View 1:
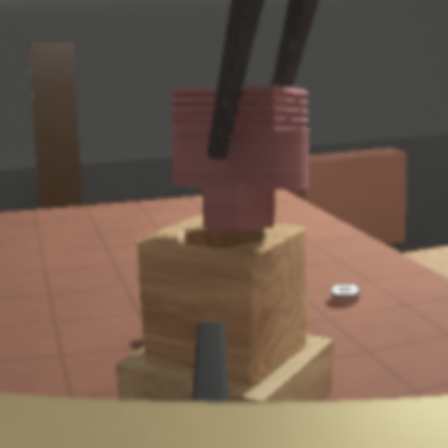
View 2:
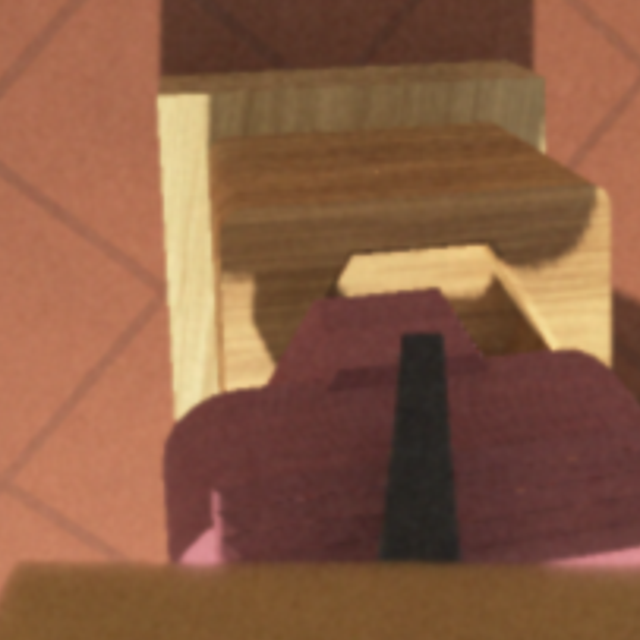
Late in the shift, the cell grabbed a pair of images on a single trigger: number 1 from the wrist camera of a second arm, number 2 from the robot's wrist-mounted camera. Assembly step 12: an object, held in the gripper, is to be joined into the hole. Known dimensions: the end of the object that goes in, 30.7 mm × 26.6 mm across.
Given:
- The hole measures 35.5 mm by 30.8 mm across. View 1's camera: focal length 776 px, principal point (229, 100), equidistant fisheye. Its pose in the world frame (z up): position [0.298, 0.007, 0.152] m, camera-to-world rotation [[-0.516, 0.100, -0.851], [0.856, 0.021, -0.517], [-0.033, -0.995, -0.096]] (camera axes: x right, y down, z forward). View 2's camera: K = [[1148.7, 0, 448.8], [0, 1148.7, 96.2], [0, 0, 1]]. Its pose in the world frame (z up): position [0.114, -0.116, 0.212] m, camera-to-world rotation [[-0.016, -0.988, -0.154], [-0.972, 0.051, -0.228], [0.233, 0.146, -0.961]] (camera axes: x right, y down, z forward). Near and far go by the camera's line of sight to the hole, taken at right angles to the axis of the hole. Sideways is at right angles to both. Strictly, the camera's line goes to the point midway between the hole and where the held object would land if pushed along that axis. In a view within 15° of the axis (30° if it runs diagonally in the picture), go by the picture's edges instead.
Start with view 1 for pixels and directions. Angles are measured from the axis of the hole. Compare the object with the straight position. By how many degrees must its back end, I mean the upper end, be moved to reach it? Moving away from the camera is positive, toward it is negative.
-8°
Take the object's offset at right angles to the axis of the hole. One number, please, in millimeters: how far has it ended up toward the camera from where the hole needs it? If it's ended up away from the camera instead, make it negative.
+4 mm
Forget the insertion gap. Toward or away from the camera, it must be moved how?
Away from the camera
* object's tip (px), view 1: (238, 226)
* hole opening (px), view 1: (222, 234)
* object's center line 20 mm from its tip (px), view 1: (239, 172)
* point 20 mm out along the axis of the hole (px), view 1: (220, 182)
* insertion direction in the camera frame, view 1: [0.03, 0.99, 0.10]
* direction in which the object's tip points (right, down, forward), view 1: [-0.01, 1.00, -0.04]
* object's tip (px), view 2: (374, 385)
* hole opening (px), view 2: (425, 367)
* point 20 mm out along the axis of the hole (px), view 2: (463, 433)
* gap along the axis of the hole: 4 mm
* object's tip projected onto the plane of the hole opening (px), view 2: (369, 372)
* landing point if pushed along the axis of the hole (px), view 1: (239, 236)
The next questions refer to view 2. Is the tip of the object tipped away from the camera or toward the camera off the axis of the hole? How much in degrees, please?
8 degrees toward
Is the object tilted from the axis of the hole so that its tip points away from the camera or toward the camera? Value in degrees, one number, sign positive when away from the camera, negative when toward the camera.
-8
